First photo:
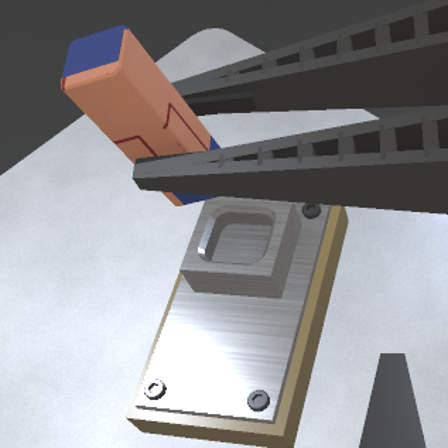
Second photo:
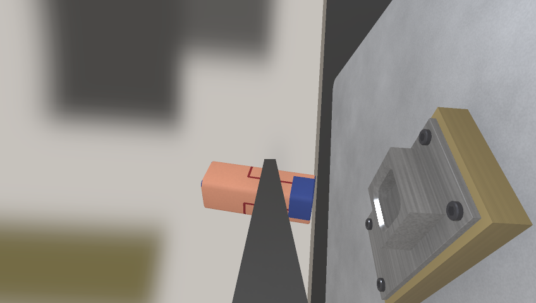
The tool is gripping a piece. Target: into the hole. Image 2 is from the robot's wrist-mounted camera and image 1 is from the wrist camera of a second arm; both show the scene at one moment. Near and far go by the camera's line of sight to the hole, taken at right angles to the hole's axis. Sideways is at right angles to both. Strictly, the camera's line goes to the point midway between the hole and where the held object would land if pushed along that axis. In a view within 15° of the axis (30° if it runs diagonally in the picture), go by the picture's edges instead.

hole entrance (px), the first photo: [237, 234]
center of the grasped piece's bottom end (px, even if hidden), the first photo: [200, 180]
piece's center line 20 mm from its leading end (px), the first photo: [159, 132]
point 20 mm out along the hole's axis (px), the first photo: [216, 192]
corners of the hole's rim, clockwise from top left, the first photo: [217, 208], [274, 211], [258, 261], [199, 257]
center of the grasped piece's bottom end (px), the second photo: [312, 199]
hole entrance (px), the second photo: [385, 198]
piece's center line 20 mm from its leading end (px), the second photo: [266, 192]
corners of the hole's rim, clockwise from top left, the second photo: [388, 164], [400, 206], [382, 231], [373, 191]
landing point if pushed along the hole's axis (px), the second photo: [382, 203]
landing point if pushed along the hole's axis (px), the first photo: [234, 244]
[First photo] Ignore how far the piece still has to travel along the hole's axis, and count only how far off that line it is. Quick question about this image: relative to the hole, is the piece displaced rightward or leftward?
It's displaced leftward.
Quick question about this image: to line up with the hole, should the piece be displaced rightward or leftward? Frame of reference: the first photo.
It should be displaced rightward.
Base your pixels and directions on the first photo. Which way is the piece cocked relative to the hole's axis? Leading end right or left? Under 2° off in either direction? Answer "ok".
right
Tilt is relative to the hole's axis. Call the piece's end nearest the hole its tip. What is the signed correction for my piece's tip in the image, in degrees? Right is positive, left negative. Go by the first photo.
-11°
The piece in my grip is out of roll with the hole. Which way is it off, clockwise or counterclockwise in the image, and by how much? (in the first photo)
Counterclockwise, by 11°.
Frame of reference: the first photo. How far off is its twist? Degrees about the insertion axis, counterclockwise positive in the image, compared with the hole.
+11
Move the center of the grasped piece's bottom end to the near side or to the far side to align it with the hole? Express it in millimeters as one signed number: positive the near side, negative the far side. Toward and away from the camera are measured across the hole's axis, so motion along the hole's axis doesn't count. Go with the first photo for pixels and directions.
-3.3
